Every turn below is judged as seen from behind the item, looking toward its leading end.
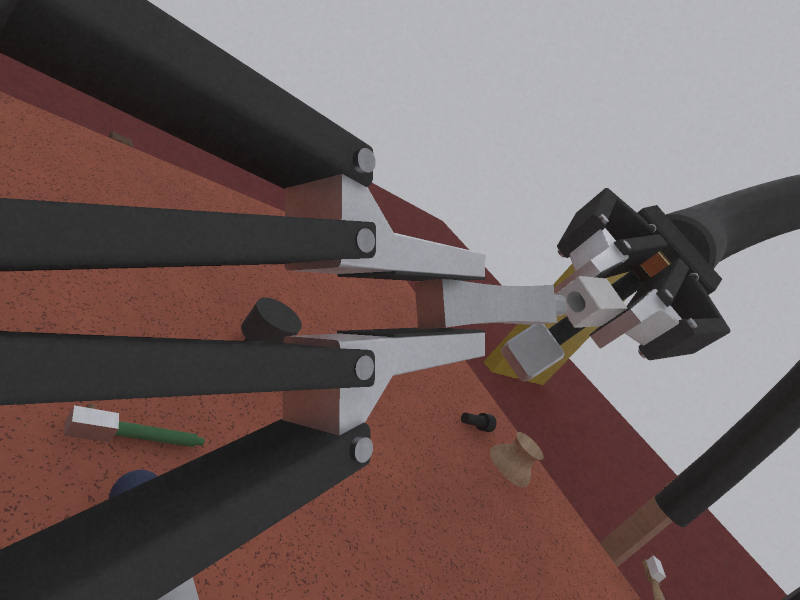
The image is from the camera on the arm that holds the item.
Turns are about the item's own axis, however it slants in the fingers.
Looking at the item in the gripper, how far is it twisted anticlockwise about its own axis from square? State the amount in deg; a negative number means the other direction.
6.1

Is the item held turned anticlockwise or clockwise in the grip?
Anticlockwise
